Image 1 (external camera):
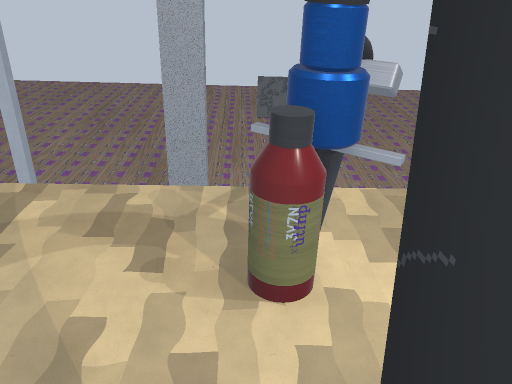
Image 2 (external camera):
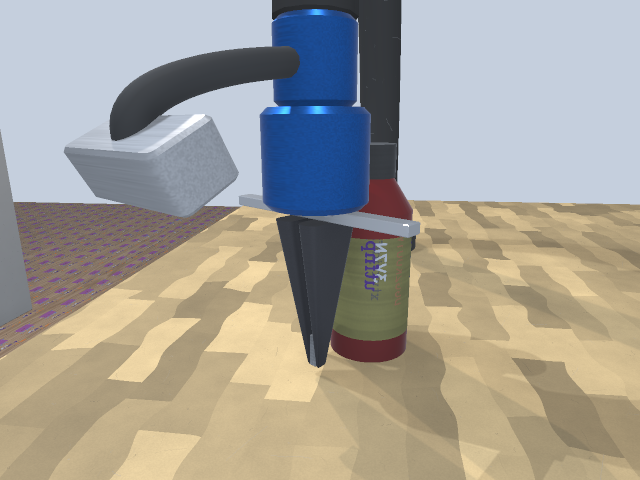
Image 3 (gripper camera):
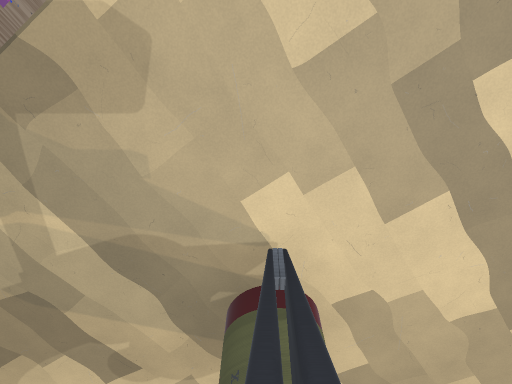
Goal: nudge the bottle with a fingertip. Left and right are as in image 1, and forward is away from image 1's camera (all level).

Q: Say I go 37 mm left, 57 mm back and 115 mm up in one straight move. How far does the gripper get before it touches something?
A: About 16 mm
